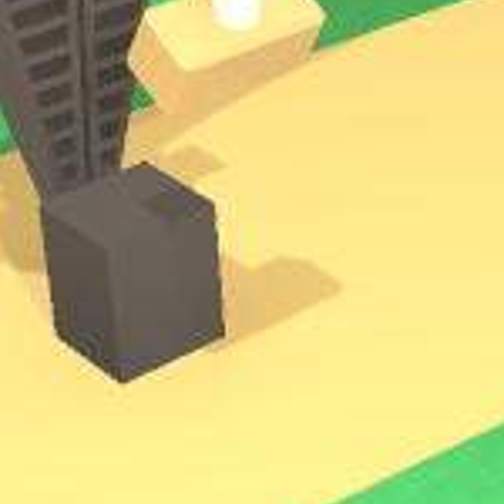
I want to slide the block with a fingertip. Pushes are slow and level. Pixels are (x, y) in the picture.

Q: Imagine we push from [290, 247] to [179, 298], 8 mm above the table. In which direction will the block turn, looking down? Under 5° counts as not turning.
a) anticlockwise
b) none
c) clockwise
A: b
